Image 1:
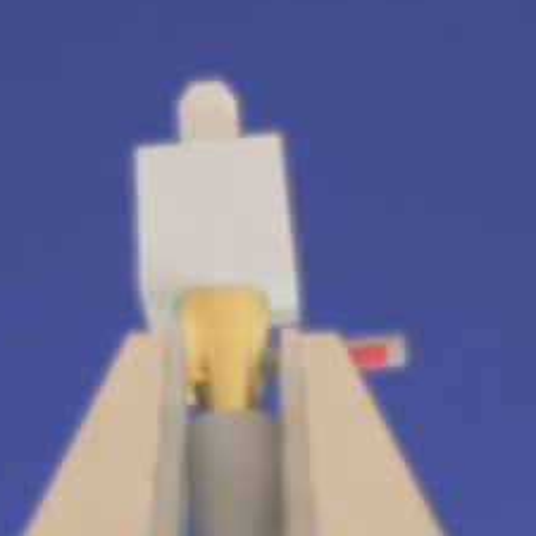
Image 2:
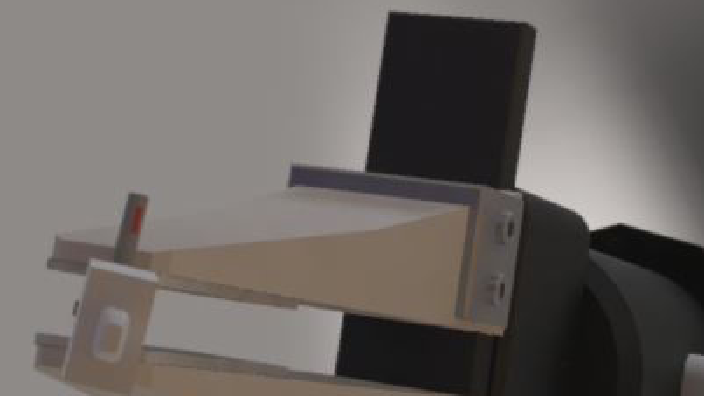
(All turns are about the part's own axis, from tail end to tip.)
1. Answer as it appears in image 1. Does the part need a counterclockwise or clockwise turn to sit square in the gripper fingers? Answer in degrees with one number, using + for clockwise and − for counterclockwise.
5
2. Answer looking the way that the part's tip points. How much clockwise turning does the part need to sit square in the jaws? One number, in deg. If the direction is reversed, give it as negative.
5
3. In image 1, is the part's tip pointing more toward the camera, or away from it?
away
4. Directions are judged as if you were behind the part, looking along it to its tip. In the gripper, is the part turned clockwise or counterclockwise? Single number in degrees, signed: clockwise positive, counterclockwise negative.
-5
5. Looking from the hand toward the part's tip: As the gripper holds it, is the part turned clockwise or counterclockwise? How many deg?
5° counterclockwise
